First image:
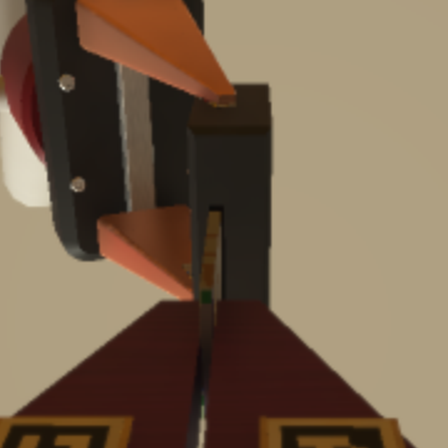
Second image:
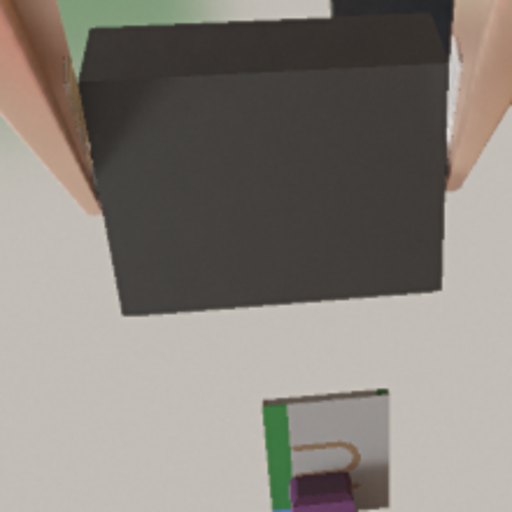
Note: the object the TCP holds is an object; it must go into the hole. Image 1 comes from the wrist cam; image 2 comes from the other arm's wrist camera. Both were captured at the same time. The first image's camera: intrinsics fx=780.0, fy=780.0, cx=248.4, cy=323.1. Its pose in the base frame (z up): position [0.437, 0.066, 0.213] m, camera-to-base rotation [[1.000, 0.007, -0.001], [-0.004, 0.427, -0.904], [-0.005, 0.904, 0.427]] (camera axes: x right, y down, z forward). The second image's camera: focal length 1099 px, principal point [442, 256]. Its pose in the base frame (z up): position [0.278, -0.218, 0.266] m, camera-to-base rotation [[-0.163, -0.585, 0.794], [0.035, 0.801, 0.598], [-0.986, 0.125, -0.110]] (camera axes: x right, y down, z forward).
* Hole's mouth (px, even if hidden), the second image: [265, 290]
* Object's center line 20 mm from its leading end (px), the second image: [329, 470]
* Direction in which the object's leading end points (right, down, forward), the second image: [0.03, -0.81, -0.59]
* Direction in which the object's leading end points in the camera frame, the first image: [0.00, -0.48, 0.88]
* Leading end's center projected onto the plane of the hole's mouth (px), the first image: [221, 219]
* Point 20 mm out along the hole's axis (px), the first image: [213, 297]
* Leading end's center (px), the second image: [325, 397]
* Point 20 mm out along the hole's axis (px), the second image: [272, 376]
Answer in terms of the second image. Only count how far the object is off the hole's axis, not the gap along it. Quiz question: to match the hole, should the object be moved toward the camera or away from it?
Toward it
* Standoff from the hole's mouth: 27.1 mm
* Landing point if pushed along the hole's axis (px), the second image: [320, 282]
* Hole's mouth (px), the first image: [217, 258]
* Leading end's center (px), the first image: [216, 270]
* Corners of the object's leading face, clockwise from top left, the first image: [209, 211], [220, 211], [222, 325], [211, 325]
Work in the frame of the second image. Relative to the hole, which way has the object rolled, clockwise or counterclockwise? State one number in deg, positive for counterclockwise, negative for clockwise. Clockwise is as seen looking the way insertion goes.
0
